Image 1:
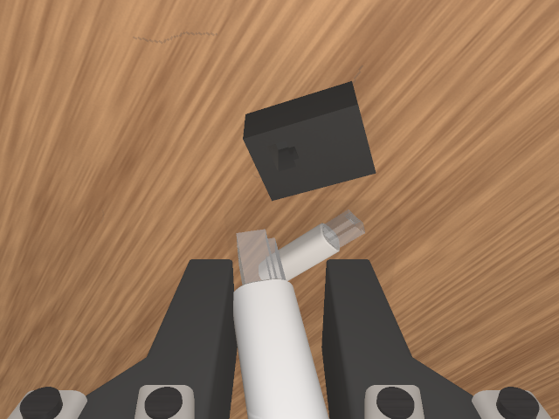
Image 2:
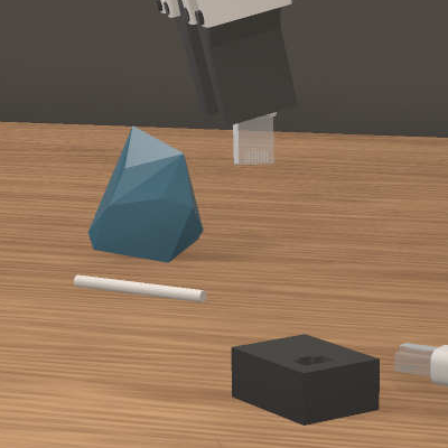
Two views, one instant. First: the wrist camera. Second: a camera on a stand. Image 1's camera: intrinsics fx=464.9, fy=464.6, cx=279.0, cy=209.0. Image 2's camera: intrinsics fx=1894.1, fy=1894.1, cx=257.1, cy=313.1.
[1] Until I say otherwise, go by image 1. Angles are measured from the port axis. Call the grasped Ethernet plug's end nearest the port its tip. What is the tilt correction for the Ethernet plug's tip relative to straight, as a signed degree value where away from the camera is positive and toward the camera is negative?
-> +2°
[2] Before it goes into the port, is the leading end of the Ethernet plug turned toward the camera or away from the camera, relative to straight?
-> toward
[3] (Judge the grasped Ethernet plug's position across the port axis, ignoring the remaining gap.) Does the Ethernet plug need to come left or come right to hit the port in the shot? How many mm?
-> Right, 8.1 mm
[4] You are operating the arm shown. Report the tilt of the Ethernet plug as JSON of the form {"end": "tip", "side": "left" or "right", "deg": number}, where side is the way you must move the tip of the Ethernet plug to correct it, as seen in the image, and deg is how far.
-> {"end": "tip", "side": "right", "deg": 11}
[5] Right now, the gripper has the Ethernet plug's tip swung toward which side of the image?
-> Left
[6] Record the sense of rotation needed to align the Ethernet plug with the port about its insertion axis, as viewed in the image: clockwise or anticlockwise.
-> anticlockwise
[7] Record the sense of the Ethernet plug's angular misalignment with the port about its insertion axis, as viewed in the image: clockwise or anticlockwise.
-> clockwise
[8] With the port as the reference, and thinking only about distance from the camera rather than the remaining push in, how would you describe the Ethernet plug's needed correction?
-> Further from the camera
